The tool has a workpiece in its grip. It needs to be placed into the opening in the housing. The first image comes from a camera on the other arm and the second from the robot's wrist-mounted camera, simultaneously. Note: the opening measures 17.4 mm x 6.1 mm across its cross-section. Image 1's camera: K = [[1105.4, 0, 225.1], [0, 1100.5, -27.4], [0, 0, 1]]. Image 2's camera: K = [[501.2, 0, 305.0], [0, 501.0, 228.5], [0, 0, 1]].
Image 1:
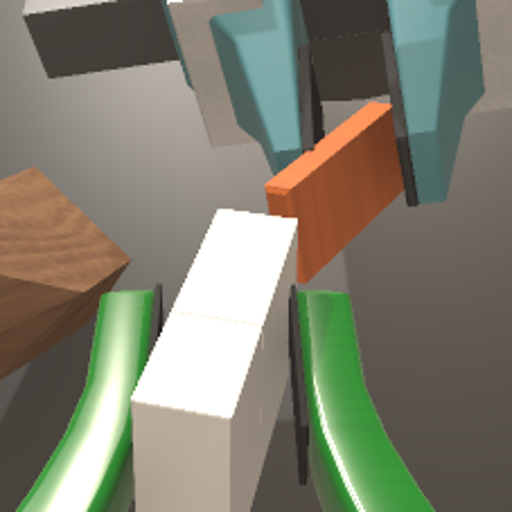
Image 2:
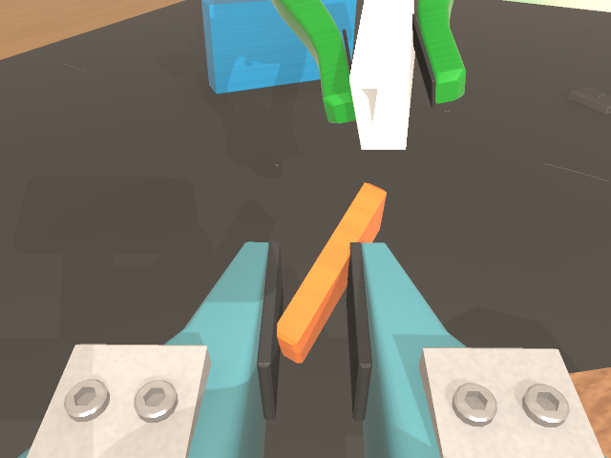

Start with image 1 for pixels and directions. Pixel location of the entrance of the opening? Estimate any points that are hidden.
x=257, y=281
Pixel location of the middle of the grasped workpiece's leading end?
x=282, y=237
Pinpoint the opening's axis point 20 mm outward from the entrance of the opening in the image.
x=286, y=202
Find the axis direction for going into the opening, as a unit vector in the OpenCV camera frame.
[-0.24, 0.35, -0.90]
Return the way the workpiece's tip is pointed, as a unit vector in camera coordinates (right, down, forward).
[-0.57, 0.28, -0.77]
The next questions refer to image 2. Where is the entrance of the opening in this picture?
x=379, y=118
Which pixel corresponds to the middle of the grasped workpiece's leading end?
x=374, y=204
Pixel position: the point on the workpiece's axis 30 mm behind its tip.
x=302, y=324
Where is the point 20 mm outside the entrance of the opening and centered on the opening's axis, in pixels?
x=369, y=189
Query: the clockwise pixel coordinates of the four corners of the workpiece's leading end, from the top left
x=369, y=183, x=384, y=190, x=378, y=223, x=365, y=217
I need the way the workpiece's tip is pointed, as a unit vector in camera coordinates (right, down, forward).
[0.51, -0.78, 0.37]
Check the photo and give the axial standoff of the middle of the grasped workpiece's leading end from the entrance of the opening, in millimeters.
19.5 mm
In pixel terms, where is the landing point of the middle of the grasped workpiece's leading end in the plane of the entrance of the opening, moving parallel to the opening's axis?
x=383, y=136
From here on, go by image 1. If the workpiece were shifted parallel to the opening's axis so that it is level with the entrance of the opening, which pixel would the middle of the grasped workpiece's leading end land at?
x=254, y=317
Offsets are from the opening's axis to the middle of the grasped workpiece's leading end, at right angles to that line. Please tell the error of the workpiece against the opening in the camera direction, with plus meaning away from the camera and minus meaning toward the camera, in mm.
+5.9 mm
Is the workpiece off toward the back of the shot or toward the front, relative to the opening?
Toward the back
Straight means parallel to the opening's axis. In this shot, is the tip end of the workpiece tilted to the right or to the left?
It's tilted to the left.
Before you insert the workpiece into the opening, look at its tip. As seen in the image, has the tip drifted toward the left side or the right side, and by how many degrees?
The left side, 20 degrees
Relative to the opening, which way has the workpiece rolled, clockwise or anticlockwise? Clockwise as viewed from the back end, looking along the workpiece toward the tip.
Clockwise
